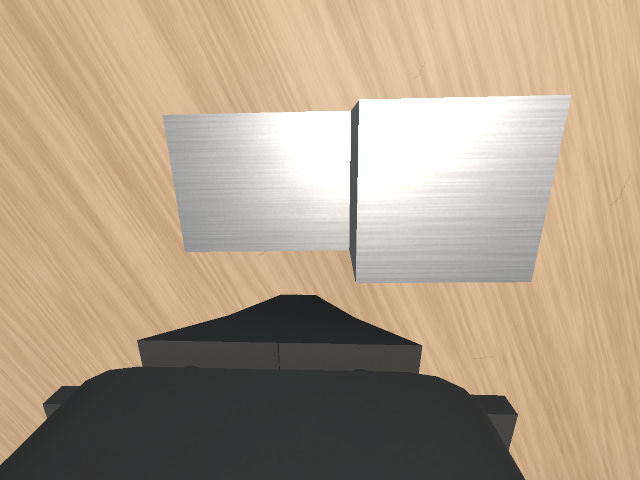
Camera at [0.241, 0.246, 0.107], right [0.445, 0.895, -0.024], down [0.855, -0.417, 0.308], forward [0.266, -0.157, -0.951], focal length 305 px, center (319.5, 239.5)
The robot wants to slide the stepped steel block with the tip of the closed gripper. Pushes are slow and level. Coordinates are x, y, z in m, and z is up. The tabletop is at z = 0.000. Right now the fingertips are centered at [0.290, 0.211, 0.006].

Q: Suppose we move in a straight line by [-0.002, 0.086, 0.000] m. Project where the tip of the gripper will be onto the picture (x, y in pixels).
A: [528, 203]

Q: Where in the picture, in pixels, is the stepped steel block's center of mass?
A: [370, 185]

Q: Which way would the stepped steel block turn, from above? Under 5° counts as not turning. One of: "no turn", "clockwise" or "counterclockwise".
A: counterclockwise

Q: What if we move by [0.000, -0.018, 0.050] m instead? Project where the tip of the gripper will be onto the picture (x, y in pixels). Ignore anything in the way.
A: [210, 453]

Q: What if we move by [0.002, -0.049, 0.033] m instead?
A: [148, 434]
